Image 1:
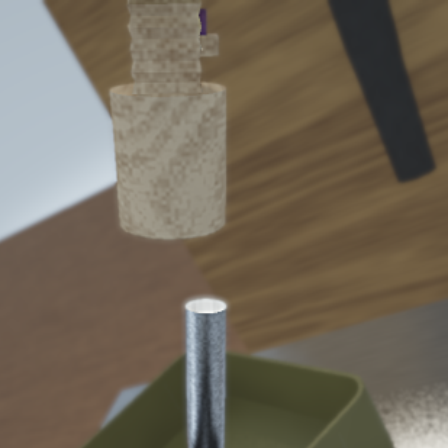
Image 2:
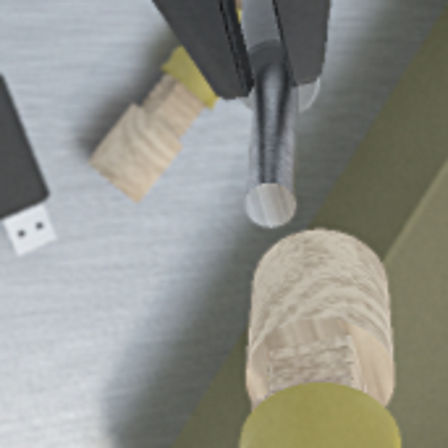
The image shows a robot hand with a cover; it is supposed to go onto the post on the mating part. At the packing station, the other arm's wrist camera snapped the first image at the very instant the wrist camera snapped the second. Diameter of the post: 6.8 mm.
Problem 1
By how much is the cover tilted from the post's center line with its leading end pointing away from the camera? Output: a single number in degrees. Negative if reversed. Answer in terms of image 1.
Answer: 3
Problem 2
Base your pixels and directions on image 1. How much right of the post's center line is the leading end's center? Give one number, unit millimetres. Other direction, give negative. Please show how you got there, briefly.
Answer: Leading end at x=172, y=223, post at x=205, y=305
Gap along the axis ≈ 11.9 mm
Pushed straight on, it lands at x=174, y=293
Its miss has a component of 31.2 px left
Scale that way ≈ 5.92 px/mm
Offset = 31.2 / 5.92 = 5.3 mm
Final answer: -5.3
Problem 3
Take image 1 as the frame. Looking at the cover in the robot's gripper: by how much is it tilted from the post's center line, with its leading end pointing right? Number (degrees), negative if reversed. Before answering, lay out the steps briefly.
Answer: Leading end at x=172, y=223
30 mm back along its center line: x=165, y=10
If it were straight, that would be at x=167, y=10
The difference has a component of 2.4 px left
At about 7.06 px/mm, that's 2.4 / 7.06 = 0.3 mm
Its tail end leans asin(0.3 / 30) = 1° that way, so its leading end points right
Final answer: 1
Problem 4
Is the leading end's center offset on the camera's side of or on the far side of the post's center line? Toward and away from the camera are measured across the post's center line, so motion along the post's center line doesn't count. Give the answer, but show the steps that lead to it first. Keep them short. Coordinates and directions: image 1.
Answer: Image 1: leading end at x=172, y=223, post at x=205, y=305
Image 2: leading end at x=320, y=287, post at x=270, y=205
Let g be the gap along the axis, d the offset away from image 1's camera, and s the offset to the right in image 1
s ≈ -5.3 mm
In image 1 it looks 13.3 mm out along the axis: 0.94 g + 0.35 d + 0.01 s = 13.3
In image 2 it looks 10.0 mm out along the axis: 0.52 g + 0.81 d + 0.27 s = 10.0
Solving: g = 11.8 mm, d = 6.6 mm
Final answer: Far side
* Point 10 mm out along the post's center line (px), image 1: x=205, y=245
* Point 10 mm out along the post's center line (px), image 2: x=268, y=247
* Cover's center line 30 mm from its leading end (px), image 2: x=320, y=433
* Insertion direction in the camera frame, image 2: [0.00, -0.67, 0.74]
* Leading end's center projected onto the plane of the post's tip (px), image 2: x=320, y=237
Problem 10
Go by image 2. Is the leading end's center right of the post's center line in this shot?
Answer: Yes
